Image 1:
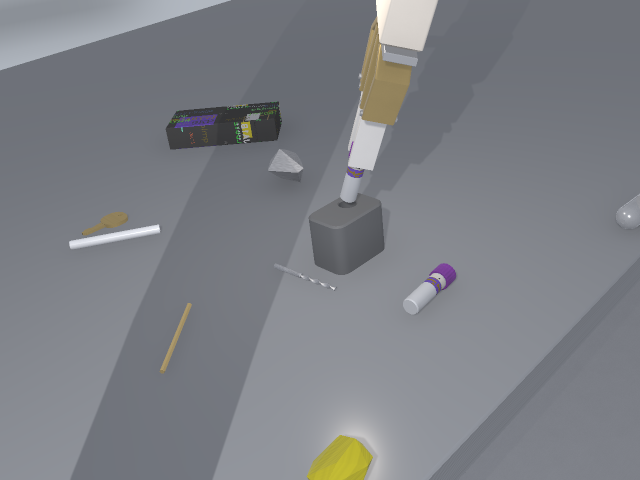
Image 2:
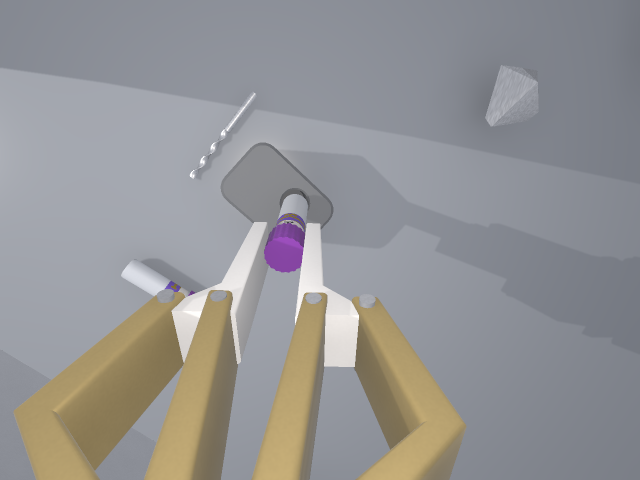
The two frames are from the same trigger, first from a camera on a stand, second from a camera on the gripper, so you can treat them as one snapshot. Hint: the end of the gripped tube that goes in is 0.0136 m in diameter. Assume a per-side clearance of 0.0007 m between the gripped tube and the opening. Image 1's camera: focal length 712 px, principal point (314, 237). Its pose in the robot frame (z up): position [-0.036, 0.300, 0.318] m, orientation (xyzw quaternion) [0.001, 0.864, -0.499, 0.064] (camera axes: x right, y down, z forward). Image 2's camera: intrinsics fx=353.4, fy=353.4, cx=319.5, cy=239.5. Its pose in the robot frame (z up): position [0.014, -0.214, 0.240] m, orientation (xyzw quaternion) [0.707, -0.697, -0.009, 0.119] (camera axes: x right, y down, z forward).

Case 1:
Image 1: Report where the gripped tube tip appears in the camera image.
(347, 198)
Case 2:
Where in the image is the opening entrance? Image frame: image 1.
(347, 203)
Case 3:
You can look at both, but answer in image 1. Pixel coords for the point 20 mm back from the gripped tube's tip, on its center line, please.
(353, 179)
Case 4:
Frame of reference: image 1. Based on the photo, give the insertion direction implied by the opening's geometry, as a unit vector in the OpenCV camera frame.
[0.11, 0.86, 0.49]
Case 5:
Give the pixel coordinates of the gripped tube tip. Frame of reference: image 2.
(295, 205)
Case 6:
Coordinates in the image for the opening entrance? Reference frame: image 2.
(295, 203)
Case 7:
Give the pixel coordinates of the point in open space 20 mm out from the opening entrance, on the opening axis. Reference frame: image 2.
(298, 206)
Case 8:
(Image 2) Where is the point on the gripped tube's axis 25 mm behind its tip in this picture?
(291, 225)
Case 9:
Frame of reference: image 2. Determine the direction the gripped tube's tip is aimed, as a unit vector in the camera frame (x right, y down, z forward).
[0.02, -0.47, 0.88]
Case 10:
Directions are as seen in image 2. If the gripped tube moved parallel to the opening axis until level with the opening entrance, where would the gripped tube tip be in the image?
(294, 204)
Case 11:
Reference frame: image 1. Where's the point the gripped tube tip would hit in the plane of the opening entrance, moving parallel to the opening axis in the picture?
(348, 203)
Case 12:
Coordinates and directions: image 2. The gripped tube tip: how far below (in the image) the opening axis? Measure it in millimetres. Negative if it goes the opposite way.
1
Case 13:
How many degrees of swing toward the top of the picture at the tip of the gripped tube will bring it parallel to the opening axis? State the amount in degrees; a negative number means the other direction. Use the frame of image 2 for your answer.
-17
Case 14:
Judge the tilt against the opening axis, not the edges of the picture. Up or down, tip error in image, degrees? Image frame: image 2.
Up 17°
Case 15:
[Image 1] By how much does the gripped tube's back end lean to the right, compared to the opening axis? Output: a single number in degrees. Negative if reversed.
17
